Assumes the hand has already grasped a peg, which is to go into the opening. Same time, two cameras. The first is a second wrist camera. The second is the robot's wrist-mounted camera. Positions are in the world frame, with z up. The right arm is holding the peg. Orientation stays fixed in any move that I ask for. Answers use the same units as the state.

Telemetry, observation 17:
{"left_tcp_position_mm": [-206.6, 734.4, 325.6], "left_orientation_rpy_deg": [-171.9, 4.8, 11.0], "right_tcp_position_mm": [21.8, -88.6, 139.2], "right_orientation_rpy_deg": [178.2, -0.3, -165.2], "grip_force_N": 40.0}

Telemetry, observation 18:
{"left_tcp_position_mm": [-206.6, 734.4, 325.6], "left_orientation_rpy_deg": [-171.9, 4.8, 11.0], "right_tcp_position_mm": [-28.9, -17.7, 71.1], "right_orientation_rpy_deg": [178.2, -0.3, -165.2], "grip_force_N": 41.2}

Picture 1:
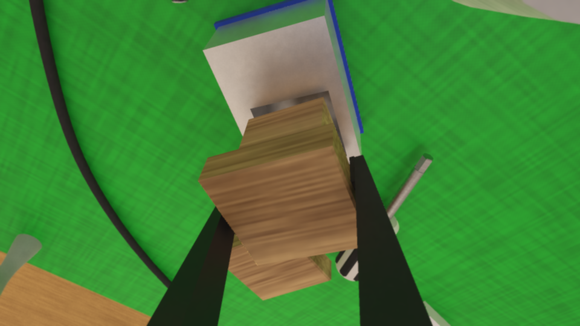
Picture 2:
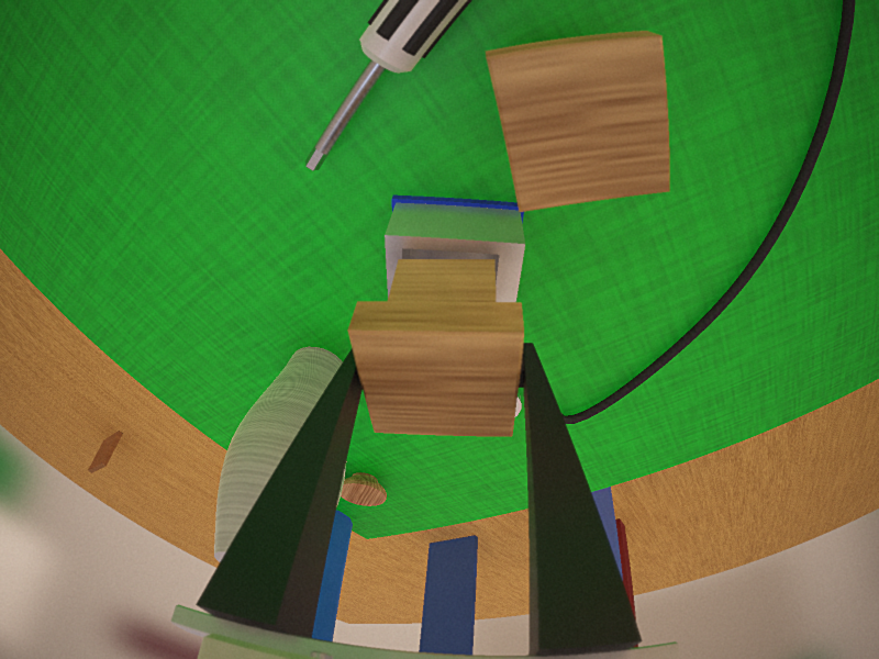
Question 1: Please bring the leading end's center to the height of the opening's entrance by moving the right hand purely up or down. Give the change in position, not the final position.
[0.0, 0.0, -5.5]
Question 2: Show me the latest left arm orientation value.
[-171.9, 4.8, 11.0]
